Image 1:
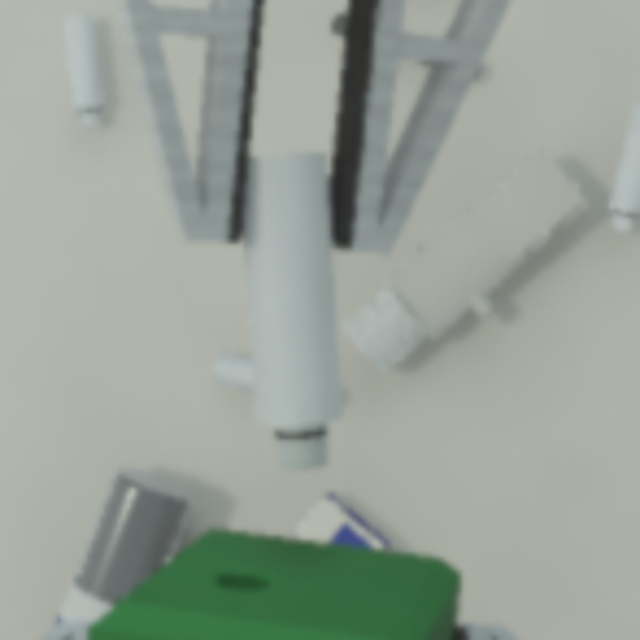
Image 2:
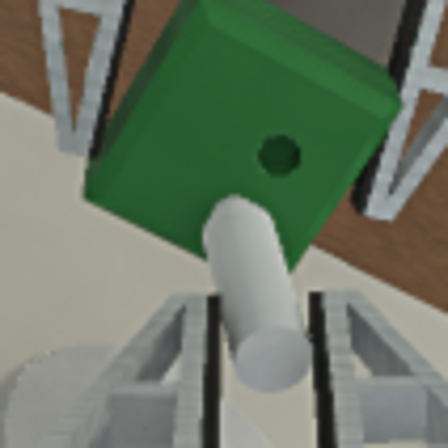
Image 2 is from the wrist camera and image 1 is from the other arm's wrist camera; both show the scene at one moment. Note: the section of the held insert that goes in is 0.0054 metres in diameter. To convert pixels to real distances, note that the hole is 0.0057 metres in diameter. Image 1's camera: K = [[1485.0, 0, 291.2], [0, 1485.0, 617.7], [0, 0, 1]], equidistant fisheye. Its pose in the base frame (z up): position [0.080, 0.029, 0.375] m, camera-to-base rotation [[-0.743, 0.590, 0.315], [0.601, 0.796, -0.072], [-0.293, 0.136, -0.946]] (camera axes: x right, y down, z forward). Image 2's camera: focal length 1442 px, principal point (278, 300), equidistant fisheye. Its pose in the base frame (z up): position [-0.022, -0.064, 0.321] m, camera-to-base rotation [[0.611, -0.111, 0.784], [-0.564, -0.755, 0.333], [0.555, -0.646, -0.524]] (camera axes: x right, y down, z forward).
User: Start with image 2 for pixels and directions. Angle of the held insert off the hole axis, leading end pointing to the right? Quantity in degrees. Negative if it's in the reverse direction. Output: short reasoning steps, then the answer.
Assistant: Leading end at (233, 214)
30 mm back along its center line: (271, 352)
If it were straight, that would be at (241, 338)
The difference has a component of 28.5 px to the right
At about 9.31 px/mm, that's 28.5 / 9.31 = 3.1 mm
Its back end leans asin(3.1 / 30) = 6° that way, so its leading end points to the left
So: -6

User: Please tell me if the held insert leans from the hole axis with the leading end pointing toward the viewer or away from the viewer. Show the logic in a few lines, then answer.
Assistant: Leading end at (233, 214)
30 mm back along its center line: (271, 352)
If it were straight, that would be at (241, 338)
The difference has a component of 18.7 px away from the viewer
At about 7.93 px/mm, that's 18.7 / 7.93 = 2.4 mm
Its back end leans asin(2.4 / 30) = 5° that way, so its leading end points toward the viewer
So: Toward

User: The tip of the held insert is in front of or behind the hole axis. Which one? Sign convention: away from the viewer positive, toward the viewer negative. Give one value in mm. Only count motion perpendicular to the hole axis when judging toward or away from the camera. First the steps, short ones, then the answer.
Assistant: Image 2: leading end at (233, 214), hole at (279, 156)
Image 1: leading end at (303, 464), hole at (243, 580)
Let g be the gap along the axis, d the offset away from image 2's camera, and s the offset to the right in image 2
s ≈ -6.7 mm
In image 2 it looks 6.3 mm out along the axis: 0.41 g + 0.91 d + 0.04 s = 6.3
In image 1 it looks 12.0 mm out along the axis: 0.95 g + 0.29 d - 0.1 s = 12.0
Solving: g = 11.3 mm, d = 2.1 mm
So: 2.1
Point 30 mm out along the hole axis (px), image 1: (257, 282)
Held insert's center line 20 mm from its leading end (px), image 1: (289, 268)
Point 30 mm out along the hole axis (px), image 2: (294, 264)
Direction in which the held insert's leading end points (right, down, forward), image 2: [-0.17, -0.55, 0.82]
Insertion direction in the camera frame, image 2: [-0.06, -0.49, 0.87]
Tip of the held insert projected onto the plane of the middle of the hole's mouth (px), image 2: (230, 177)
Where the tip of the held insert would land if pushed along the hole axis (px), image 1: (297, 569)
